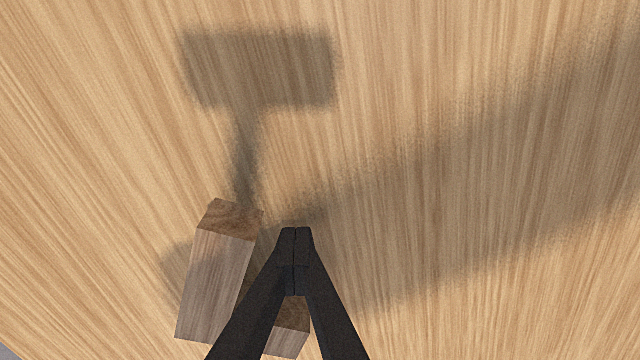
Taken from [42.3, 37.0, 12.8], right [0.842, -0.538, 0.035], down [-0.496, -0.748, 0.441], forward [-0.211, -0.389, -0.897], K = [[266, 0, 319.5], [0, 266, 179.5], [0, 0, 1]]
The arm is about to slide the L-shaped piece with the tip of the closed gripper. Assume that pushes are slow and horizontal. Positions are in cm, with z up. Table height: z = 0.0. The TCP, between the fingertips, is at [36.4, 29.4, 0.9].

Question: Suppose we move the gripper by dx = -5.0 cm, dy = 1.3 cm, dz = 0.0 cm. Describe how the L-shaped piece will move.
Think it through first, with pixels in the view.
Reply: The push goes from [296, 240] to [212, 264].
In the view, it goes mostly left.
The center of mass is at [237, 292]. Projected to the push's height, it's at [239, 286].
The push's line passes above the center of mass.
Pushing left, above the center of mass, turns it counterclockwise.
Answer: It slides, and turns counterclockwise by about 40° (seen from above).
